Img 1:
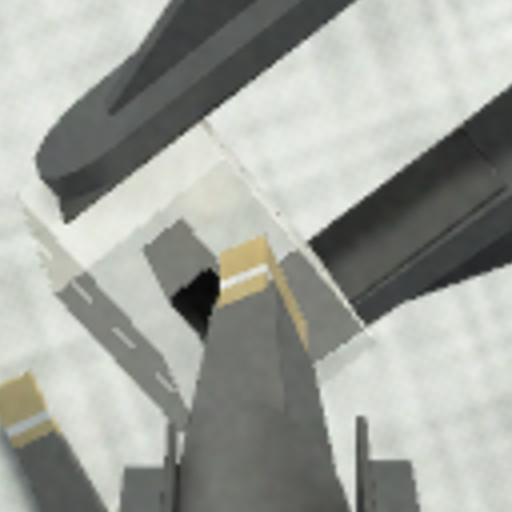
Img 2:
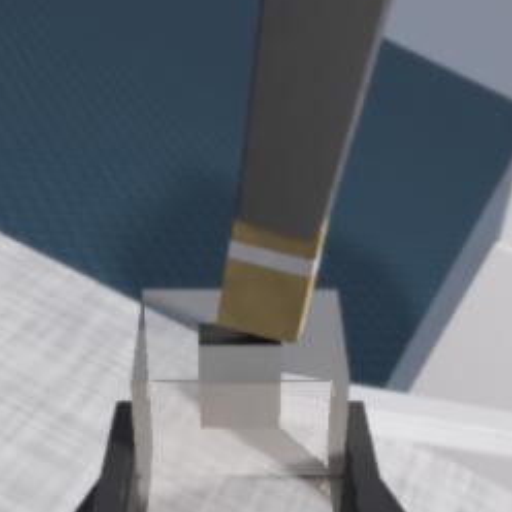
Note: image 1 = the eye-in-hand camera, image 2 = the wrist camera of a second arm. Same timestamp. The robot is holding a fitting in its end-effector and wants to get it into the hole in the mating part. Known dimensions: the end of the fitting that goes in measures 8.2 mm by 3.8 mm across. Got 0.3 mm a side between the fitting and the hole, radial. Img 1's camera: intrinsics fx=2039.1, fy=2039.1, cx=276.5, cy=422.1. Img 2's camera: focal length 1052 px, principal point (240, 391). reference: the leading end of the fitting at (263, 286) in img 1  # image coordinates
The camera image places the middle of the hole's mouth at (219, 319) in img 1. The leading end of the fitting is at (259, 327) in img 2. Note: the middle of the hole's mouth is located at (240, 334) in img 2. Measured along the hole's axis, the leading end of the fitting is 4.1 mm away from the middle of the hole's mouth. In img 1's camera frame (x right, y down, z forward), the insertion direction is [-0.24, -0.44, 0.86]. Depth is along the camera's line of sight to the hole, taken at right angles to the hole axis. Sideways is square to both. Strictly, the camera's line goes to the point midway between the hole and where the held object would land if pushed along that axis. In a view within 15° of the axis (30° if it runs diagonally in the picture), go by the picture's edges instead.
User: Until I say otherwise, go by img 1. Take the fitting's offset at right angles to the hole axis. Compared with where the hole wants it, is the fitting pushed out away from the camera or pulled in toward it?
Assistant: Pulled in
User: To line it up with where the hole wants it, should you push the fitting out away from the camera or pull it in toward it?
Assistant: Push out
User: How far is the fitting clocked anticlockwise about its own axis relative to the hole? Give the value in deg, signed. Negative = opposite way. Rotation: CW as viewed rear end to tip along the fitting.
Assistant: -14
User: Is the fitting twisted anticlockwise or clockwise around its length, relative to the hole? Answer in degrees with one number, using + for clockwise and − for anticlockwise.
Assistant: 14
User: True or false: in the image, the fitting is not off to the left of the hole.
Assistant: True
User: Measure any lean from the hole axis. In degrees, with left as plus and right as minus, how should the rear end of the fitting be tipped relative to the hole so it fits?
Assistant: -10°
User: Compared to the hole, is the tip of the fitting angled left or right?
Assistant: Right.
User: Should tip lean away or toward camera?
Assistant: toward
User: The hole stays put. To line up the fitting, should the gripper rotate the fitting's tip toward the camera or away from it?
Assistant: Rotate the tip 9° toward the camera.
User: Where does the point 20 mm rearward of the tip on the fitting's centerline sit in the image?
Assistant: (265, 385)
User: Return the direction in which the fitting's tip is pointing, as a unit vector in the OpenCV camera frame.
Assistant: [-0.01, -0.41, 0.91]
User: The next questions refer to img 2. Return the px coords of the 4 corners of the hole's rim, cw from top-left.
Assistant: (199, 322), (281, 322), (282, 346), (197, 346)
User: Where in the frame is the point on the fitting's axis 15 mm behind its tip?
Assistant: (289, 183)
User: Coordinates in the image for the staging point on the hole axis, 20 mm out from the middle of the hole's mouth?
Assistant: (240, 158)
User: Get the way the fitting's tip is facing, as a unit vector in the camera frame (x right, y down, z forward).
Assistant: [-0.18, 0.86, 0.48]
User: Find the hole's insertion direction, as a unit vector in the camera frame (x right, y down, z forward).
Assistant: [0.00, 0.79, 0.61]
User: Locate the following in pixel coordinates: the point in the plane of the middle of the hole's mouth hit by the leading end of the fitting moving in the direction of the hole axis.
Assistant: (259, 360)
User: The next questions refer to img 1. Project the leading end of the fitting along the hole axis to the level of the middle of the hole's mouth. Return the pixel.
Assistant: (251, 267)
